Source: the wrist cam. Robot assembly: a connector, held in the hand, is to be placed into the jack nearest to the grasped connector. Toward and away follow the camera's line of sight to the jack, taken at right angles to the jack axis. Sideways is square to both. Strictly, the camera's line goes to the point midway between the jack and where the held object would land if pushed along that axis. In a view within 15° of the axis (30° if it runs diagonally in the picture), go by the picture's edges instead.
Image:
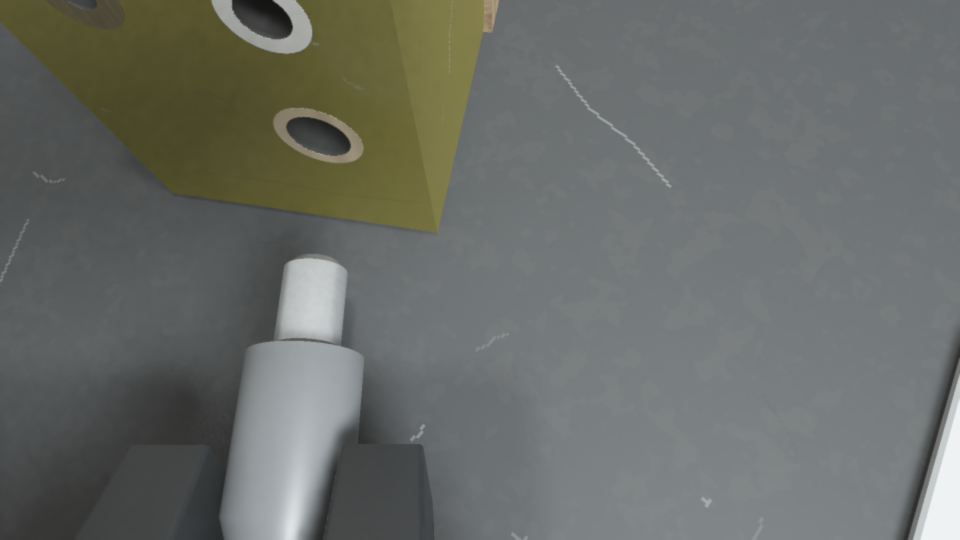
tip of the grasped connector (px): [317, 262]
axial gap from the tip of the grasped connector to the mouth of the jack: 17 mm
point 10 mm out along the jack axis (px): [299, 196]
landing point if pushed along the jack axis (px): [347, 165]
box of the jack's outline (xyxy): [286, 116, 350, 155]
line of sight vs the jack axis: 60 degrees
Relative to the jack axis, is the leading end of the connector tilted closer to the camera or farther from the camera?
farther
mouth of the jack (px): [318, 137]
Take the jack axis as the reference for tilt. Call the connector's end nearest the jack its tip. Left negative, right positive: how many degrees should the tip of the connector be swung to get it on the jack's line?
9°
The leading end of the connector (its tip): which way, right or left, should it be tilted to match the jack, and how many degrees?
Right, 9°
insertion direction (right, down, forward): [0.17, -0.91, 0.37]
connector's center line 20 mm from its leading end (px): [300, 401]
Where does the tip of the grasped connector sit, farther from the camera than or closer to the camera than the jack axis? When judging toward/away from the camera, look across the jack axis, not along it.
farther
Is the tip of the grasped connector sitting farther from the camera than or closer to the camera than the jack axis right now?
farther
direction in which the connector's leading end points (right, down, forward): [0.00, -0.92, 0.39]
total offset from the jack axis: 7 mm
